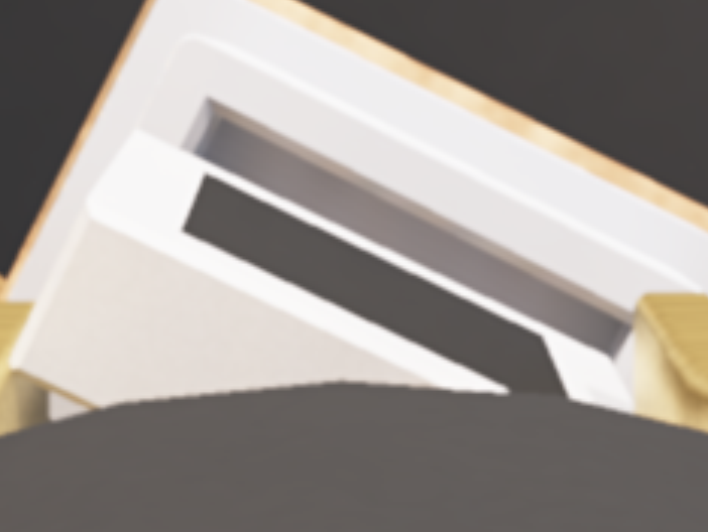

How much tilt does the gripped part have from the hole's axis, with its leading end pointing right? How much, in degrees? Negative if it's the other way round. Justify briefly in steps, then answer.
Leading end at (339, 310)
20 mm back along its center line: (340, 359)
If it were straight, that would be at (327, 331)
The difference has a component of 12.8 px right
At about 11.05 px/mm, that's 12.8 / 11.05 = 1.2 mm
Its tail end leans asin(1.2 / 20) = 3° that way, so its leading end points left
Answer: -3

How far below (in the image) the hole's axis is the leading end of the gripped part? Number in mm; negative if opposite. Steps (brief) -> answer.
Leading end at (339, 310), hole at (389, 285)
Gap along the axis ≈ 26.9 mm
Pushed straight in, it lands at (353, 289)
Its miss has a component of 4.0 px toward the bottom of the picture
Scale that way ≈ 8.84 px/mm
Offset = 4.0 / 8.84 = 0.5 mm
Answer: 0.5

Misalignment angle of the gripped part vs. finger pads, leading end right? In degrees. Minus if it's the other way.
0

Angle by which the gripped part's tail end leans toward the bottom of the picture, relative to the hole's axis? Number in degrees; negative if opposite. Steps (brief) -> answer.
Leading end at (339, 310)
20 mm back along its center line: (340, 359)
If it were straight, that would be at (327, 331)
The difference has a component of 28.3 px toward the bottom of the picture
At about 11.03 px/mm, that's 28.3 / 11.03 = 2.6 mm
Its tail end leans asin(2.6 / 20) = 7° that way, so its leading end points toward the top of the picture
Answer: 7

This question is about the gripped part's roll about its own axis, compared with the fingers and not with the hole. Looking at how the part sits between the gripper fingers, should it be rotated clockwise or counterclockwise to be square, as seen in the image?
Counterclockwise

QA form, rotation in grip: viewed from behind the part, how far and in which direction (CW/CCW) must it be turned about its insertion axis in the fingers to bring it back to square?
27° CCW
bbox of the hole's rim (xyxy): [146, 112, 636, 459]
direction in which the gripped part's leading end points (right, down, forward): [0.00, -0.15, 0.99]
